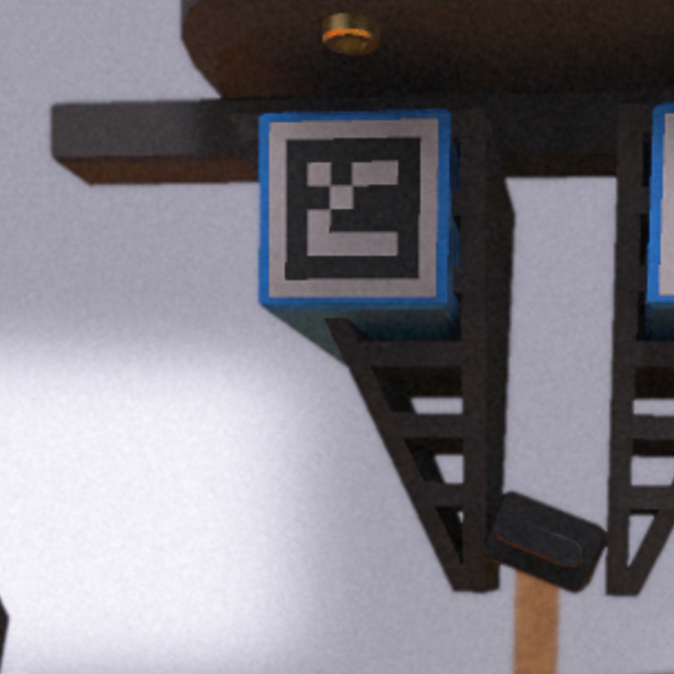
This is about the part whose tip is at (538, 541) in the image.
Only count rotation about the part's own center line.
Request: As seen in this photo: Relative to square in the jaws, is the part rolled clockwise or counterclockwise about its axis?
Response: clockwise

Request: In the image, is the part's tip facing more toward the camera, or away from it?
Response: toward

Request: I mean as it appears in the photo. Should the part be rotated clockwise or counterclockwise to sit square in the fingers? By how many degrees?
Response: counterclockwise, 21°
